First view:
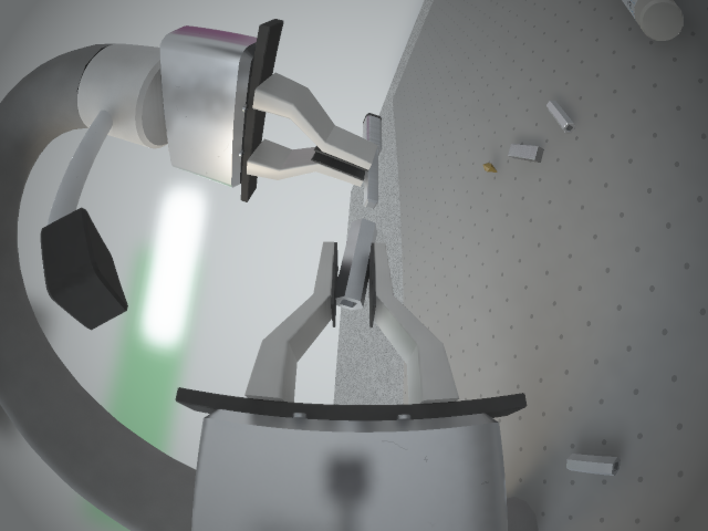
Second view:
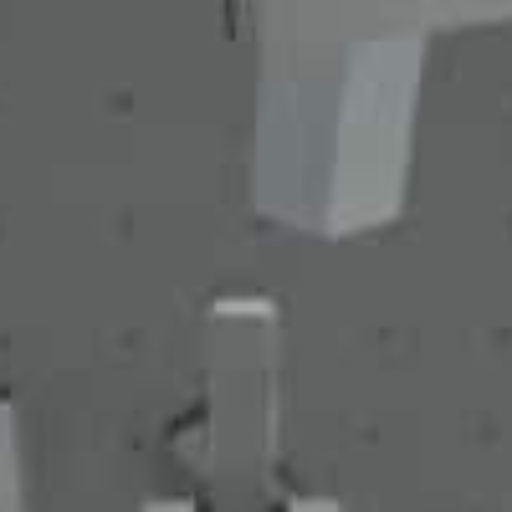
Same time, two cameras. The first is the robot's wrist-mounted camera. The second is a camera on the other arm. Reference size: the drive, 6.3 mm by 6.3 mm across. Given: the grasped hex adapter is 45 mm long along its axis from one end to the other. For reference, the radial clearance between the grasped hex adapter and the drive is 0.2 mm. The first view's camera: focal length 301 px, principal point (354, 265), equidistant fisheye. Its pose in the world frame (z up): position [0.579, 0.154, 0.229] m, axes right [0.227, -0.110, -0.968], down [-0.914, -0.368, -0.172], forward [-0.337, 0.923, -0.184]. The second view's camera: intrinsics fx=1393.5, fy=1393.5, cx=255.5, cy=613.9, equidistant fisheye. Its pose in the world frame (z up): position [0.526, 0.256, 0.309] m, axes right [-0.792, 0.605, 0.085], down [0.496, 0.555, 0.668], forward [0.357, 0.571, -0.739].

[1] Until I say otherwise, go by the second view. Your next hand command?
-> Tilt the grasped hex adapter's tail end 3.0 deg to the left and 7.1 deg further from the camera, pivoting on its leading end. Shift the grasped hex adapter 7.1 mm to the left. Then slide it straight on.
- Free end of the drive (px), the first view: (370, 205)
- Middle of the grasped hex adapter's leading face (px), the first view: (364, 226)
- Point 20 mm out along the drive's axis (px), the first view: (370, 234)
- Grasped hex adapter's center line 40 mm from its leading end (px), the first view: (350, 294)
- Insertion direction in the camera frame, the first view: [0.05, -0.85, 0.52]
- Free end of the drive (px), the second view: (241, 287)
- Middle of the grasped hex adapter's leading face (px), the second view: (322, 195)
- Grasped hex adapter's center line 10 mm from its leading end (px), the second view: (333, 96)
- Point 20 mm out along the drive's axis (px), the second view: (243, 83)
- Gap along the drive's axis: 9.7 mm
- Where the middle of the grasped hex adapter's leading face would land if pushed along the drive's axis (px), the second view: (318, 291)
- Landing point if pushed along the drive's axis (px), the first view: (365, 212)
